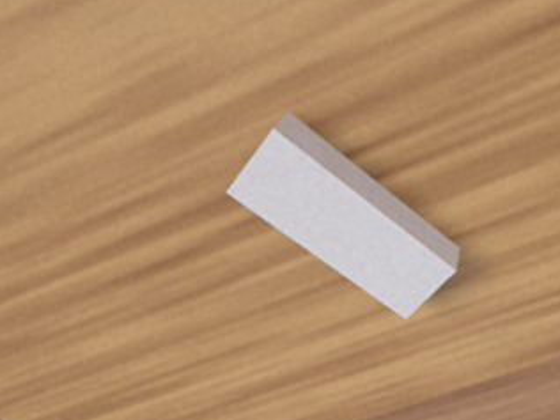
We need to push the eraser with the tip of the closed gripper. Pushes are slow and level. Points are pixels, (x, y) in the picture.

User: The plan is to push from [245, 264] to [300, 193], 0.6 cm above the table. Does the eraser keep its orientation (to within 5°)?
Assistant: No.
